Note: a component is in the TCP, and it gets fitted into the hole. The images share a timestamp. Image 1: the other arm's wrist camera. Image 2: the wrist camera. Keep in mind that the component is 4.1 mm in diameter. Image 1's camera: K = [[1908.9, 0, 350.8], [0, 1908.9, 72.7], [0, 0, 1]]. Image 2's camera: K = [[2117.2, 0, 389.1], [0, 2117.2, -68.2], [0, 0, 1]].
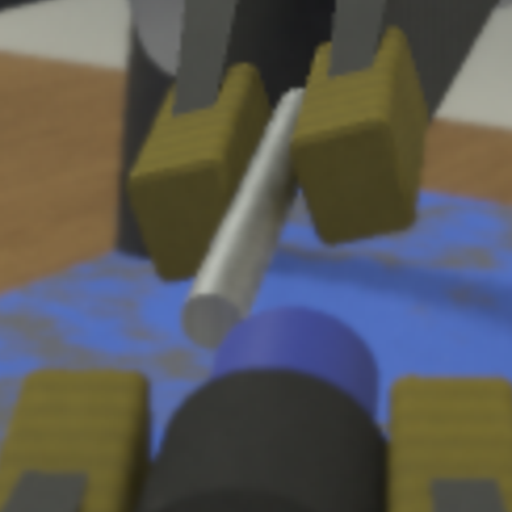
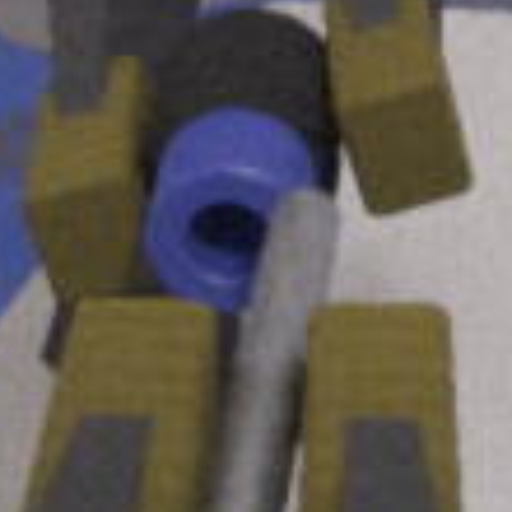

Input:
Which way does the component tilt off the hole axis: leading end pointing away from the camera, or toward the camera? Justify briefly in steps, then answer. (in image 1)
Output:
Leading end at [211, 322]
20 mm back along its center line: [271, 185]
If it were straight, that would be at [255, 188]
The difference has a component of 7.3 px toward the camera
At about 12.34 px/mm, that's 7.3 / 12.34 = 0.6 mm
Its tail end leans asin(0.6 / 20) = 2° that way, so its leading end points away from the camera
Final answer: Away

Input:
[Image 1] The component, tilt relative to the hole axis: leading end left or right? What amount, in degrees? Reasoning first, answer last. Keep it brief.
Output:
Leading end at [211, 322]
20 mm back along its center line: [271, 185]
If it were straight, that would be at [255, 188]
The difference has a component of 14.0 px right
At about 13.72 px/mm, that's 14.0 / 13.72 = 1.0 mm
Its tail end leans asin(1.0 / 20) = 3° that way, so its leading end points left
Final answer: Left, 3 degrees
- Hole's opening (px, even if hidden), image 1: [297, 377]
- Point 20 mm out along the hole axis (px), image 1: [330, 234]
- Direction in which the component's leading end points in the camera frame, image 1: [-0.15, 0.38, -0.91]
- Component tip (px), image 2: [306, 219]
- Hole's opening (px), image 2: [227, 242]
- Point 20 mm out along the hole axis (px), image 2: [196, 424]
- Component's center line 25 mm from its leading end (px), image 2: [252, 460]
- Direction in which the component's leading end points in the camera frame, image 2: [0.07, -0.35, 0.94]
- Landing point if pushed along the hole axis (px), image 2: [309, 195]
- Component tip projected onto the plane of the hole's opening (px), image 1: [203, 346]

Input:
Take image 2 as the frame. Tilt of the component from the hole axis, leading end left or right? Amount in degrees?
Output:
Right, 3 degrees
